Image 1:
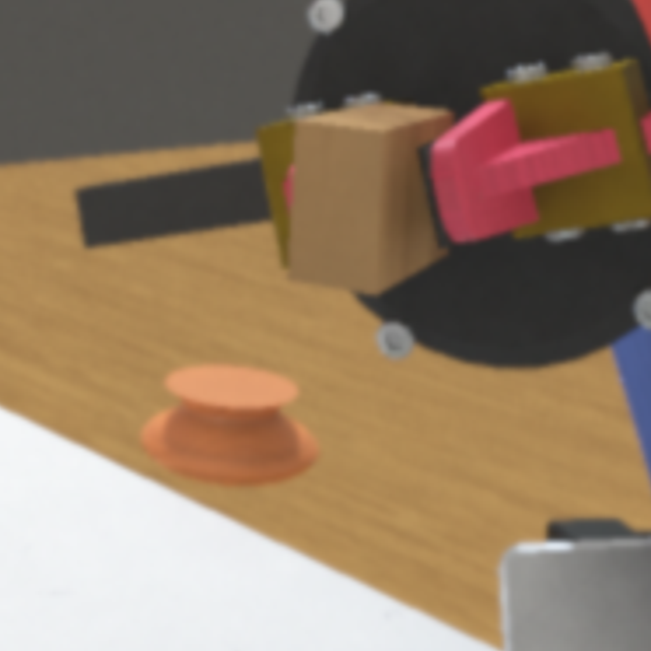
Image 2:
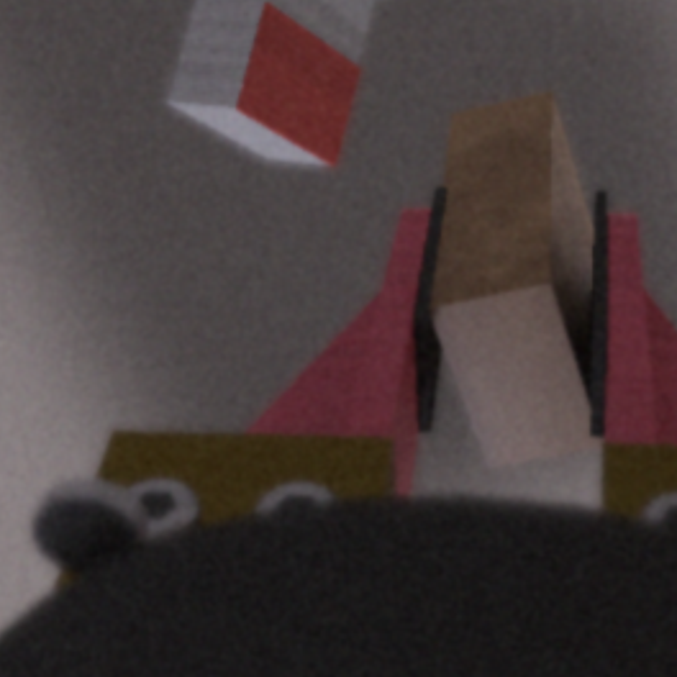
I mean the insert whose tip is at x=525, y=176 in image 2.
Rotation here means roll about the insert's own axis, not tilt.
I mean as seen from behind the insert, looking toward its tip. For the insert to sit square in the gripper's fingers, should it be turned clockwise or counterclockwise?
Clockwise
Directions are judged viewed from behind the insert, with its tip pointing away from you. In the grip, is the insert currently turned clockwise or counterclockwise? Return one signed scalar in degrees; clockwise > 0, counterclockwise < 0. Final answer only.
-15
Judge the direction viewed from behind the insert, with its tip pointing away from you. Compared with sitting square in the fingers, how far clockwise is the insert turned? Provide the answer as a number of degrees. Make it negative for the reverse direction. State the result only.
-15
